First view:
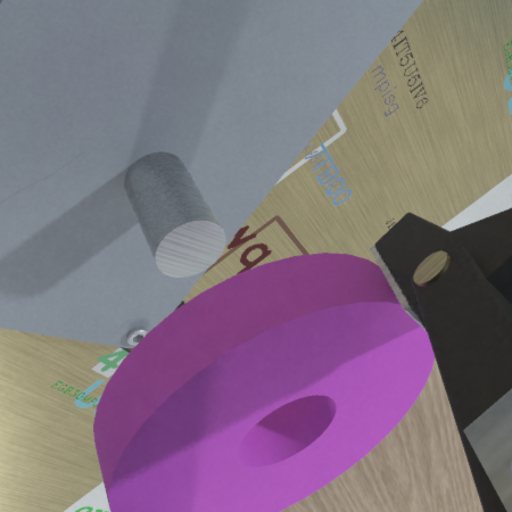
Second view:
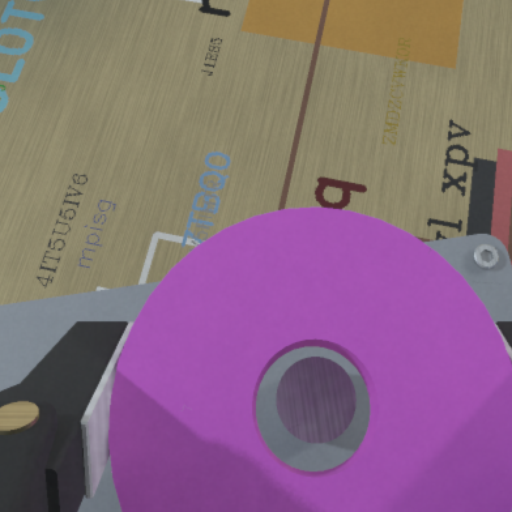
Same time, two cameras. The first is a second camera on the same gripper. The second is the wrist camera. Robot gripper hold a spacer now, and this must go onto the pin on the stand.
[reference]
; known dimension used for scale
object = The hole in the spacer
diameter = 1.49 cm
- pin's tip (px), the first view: [191, 249]
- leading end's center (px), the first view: [260, 377]
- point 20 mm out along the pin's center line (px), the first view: [231, 329]
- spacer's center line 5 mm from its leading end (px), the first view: [275, 406]
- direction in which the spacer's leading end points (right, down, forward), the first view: [-0.42, -0.55, 0.72]
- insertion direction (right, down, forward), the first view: [-0.42, -0.55, 0.72]
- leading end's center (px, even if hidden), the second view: [313, 406]
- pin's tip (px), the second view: [316, 399]
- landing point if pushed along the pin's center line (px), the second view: [307, 409]
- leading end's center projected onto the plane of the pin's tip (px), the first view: [191, 241]

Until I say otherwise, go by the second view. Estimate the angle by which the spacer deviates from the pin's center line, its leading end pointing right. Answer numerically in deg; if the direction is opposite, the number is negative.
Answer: 0

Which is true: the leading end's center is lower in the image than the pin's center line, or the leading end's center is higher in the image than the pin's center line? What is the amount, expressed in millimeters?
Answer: lower, 2 mm

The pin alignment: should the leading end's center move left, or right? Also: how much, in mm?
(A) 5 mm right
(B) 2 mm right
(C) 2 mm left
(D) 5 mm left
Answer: B

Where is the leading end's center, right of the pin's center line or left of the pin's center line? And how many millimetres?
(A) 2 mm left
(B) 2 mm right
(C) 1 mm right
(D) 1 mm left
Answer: A
